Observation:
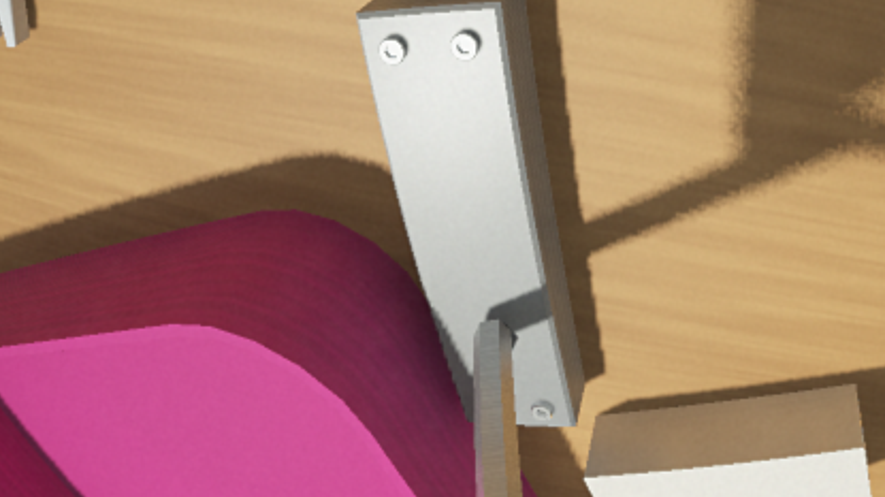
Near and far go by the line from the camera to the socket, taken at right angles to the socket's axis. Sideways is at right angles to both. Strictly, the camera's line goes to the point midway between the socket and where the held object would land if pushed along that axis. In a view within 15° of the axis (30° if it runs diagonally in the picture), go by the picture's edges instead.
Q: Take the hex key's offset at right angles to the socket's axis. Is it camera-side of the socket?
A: Yes.
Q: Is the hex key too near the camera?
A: Yes
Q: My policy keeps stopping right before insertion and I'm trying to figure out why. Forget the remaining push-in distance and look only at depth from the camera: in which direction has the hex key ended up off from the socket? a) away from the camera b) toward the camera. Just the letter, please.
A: b
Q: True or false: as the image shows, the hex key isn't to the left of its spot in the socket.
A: False
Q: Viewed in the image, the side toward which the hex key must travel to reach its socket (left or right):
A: Right
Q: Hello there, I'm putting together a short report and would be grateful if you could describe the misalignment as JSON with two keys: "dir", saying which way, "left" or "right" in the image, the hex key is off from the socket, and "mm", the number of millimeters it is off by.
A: {"dir": "left", "mm": 1}
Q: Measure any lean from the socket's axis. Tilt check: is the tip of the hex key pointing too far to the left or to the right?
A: left
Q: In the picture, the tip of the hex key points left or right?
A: left
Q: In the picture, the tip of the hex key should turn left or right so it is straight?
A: right
